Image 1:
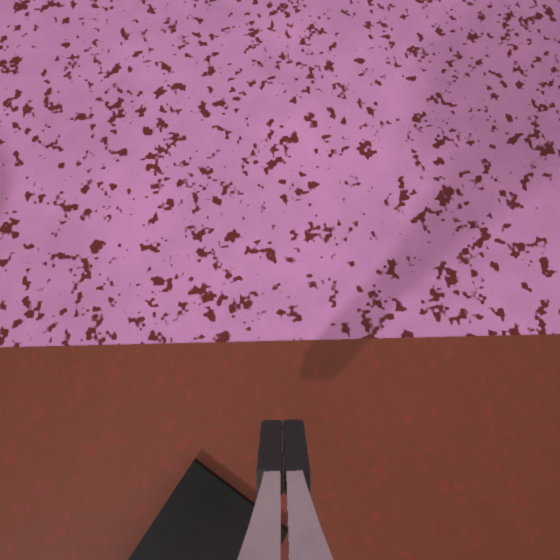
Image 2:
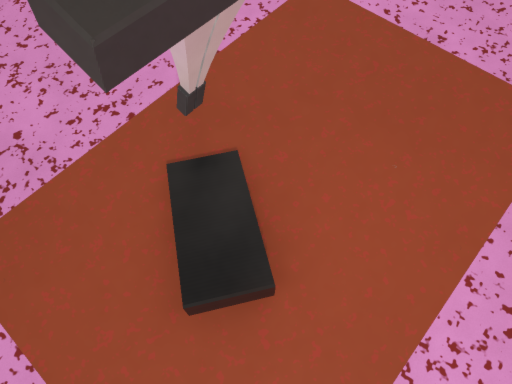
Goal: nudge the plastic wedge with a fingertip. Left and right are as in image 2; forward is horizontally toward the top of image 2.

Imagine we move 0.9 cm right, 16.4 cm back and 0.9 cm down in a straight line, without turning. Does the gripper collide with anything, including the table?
Yes.
